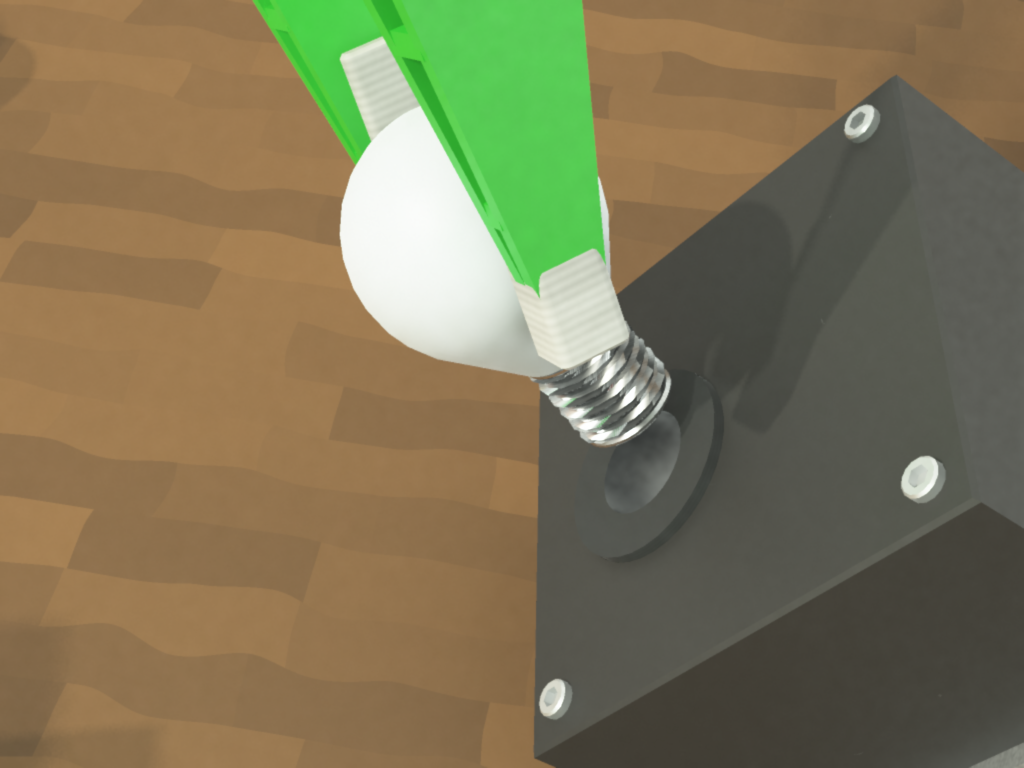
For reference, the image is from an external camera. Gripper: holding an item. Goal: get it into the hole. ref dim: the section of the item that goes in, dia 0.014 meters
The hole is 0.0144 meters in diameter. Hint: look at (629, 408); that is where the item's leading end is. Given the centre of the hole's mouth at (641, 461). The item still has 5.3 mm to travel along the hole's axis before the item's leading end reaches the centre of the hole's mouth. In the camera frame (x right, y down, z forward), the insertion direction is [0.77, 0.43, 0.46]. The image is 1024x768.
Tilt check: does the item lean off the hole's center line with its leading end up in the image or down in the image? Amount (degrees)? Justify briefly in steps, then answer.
Leading end at (629, 408)
30 mm back along its center line: (486, 243)
If it were straight, that would be at (441, 301)
The difference has a component of 72.4 px up in the image
At about 8.45 px/mm, that's 72.4 / 8.45 = 8.6 mm
Its rear end leans asin(8.6 / 30) = 17° that way, so its leading end points down in the image
=> 17° down
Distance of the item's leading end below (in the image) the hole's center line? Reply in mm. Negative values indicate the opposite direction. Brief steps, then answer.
Leading end at (629, 408), hole at (641, 461)
Gap along the axis ≈ 5.3 mm
Pushed straight in, it lands at (660, 426)
Its miss has a component of 39.9 px up in the image
Scale that way ≈ 7.81 px/mm
Offset = 39.9 / 7.81 = 5.1 mm
=> -5.1
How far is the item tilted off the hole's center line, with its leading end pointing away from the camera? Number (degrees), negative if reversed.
1
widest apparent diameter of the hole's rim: 112 px
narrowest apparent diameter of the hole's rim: 61 px
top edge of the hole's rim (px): (669, 412)
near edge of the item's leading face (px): (654, 422)
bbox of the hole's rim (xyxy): [604, 411, 680, 513]
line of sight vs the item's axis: 59°
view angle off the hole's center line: 57°
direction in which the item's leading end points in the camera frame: [0.60, 0.66, 0.46]
